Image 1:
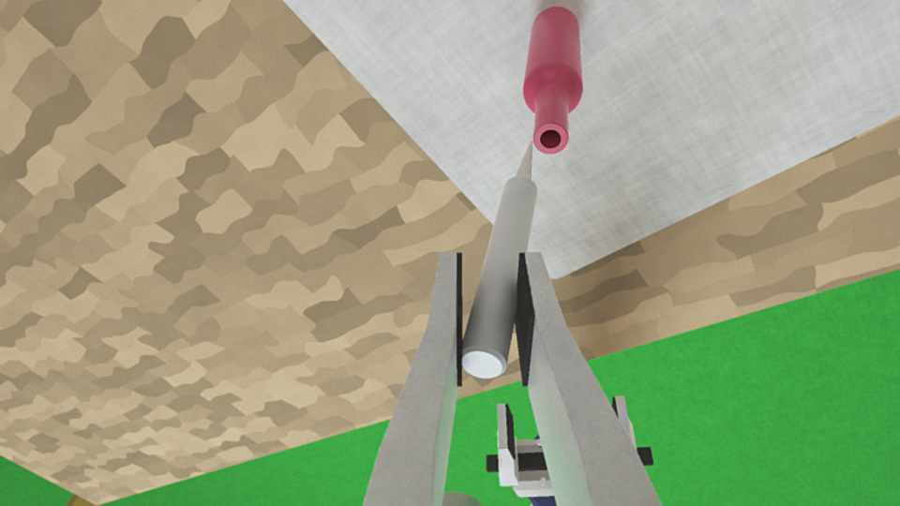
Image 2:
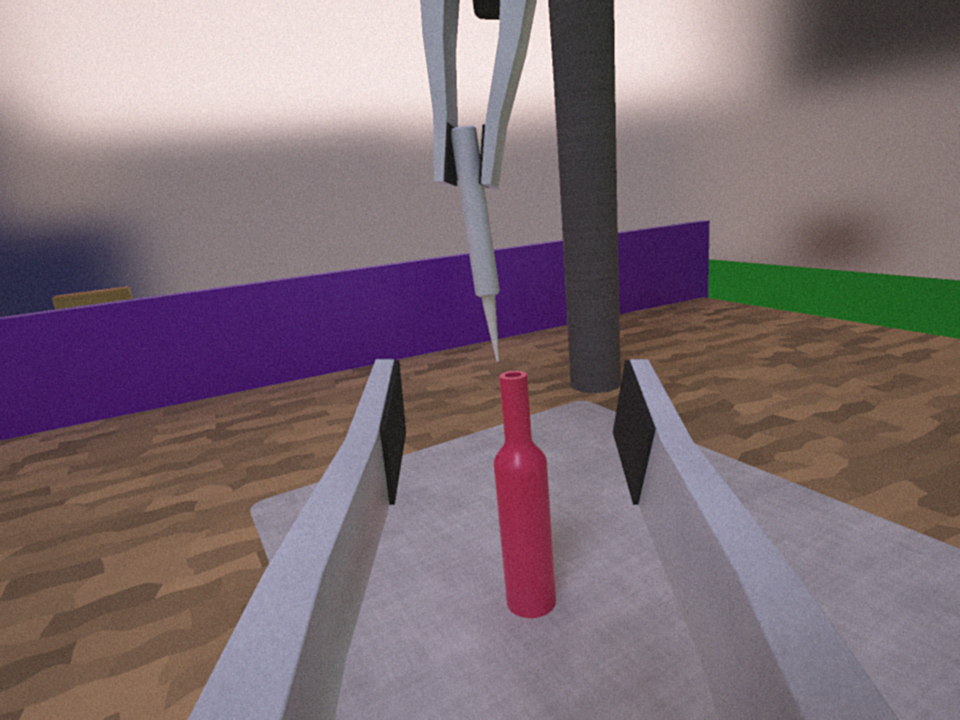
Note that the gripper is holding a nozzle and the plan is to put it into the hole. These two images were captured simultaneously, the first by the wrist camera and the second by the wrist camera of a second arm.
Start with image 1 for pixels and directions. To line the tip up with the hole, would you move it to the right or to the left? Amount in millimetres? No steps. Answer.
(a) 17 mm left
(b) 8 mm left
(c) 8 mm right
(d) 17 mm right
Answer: c
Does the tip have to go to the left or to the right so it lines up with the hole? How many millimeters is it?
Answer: 8 mm right
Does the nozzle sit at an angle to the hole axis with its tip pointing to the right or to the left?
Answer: Right
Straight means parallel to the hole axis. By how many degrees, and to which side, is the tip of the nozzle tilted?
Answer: 3° to the right
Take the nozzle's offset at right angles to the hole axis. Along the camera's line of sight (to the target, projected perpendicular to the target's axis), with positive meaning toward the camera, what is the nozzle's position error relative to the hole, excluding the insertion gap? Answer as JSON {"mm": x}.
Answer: {"mm": 2}
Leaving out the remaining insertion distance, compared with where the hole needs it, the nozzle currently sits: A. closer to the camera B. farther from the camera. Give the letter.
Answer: A
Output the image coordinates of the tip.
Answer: [531, 142]
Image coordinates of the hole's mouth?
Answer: [550, 139]
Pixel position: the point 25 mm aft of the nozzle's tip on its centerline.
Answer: [524, 174]
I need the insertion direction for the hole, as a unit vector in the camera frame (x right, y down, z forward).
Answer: [0.15, -0.64, 0.76]
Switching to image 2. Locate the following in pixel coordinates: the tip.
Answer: [497, 360]
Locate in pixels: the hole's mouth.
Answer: [513, 374]
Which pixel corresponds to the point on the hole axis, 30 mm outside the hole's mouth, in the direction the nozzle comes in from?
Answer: [508, 318]
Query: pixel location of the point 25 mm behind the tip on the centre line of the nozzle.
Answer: [490, 313]
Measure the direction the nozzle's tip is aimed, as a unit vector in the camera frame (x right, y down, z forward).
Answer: [0.15, 0.95, 0.27]
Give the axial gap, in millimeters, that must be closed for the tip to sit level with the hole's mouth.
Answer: 7 mm
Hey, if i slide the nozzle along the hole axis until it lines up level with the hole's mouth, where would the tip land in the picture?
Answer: [498, 374]
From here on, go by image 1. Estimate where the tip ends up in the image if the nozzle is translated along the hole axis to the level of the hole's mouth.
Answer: [532, 133]
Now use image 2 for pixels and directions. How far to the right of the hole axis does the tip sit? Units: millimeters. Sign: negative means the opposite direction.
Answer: -7
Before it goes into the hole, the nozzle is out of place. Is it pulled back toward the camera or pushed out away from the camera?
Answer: Pushed out
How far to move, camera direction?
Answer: 3 mm toward the camera.
